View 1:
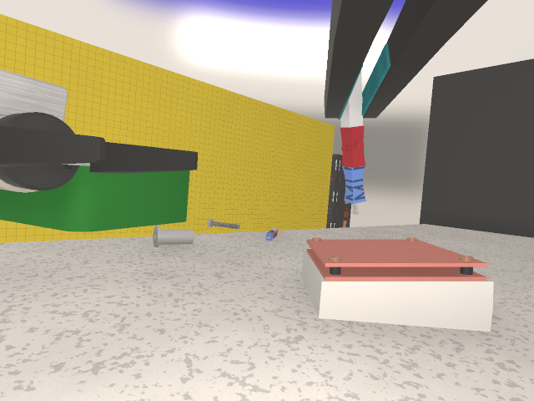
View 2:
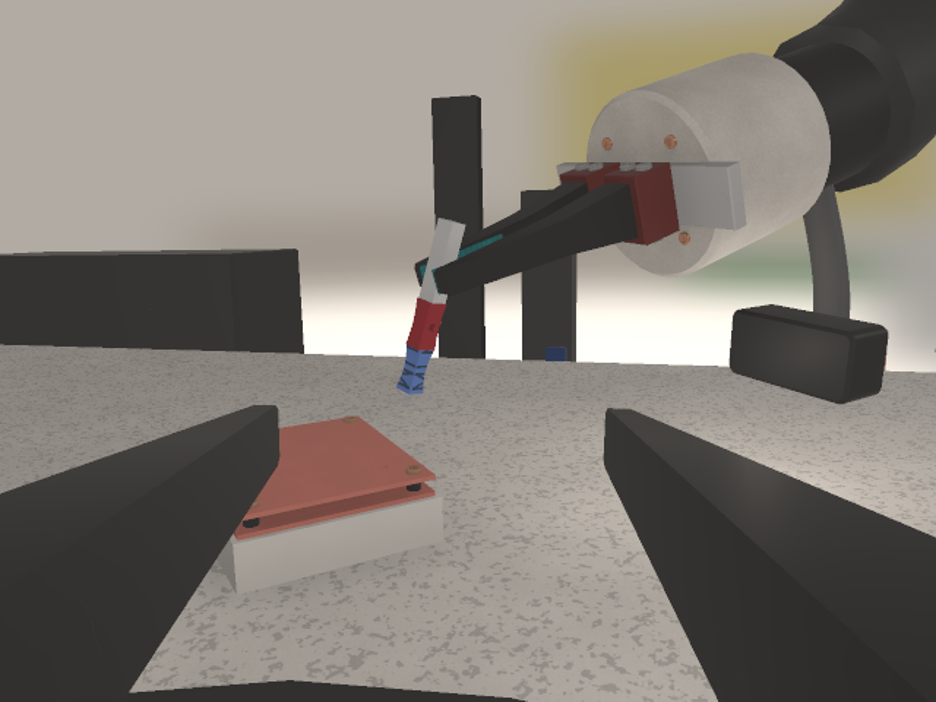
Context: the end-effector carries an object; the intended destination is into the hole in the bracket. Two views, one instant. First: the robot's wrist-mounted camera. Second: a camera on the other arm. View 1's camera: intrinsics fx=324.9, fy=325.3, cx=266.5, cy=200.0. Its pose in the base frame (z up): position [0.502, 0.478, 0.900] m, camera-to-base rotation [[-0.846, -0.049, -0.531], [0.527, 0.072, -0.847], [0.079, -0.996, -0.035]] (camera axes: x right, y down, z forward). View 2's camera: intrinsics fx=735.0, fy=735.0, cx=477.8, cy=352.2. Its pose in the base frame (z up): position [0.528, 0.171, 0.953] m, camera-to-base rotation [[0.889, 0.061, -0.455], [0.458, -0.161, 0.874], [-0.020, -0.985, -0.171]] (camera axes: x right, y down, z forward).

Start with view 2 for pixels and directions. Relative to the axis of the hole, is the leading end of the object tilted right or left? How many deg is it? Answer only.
14° left

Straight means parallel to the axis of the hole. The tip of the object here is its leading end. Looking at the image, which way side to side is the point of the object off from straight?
Left

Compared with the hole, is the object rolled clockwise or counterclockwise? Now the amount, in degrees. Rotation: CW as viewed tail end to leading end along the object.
Unclear from this view: probably between 11° counterclockwise and 44° counterclockwise. A closer look or another angle would help.

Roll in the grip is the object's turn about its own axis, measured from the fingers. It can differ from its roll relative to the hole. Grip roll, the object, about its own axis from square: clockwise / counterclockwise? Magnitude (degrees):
Unclear from this view: probably between 16° counterclockwise and 49° counterclockwise. I'd look again from closer, or from another side.

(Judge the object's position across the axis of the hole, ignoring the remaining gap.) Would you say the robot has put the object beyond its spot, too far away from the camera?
Yes

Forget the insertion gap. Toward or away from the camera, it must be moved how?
Toward the camera

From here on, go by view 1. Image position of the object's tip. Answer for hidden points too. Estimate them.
(355, 214)

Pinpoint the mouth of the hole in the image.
(350, 256)

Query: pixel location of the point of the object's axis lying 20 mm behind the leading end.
(353, 169)

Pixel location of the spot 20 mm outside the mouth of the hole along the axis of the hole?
(351, 214)

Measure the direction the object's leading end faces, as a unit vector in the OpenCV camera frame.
[0.11, 0.96, 0.25]

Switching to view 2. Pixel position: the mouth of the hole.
(383, 467)

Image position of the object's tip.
(405, 406)

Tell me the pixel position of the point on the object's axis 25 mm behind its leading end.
(422, 337)

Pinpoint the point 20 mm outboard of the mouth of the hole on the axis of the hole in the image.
(382, 412)

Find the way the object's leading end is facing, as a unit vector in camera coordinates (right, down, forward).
[-0.26, 0.94, 0.21]

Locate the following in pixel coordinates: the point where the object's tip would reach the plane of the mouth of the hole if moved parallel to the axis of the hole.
(405, 463)

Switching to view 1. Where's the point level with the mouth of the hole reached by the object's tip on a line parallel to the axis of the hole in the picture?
(354, 260)

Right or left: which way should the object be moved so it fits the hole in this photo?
left

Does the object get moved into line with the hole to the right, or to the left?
left
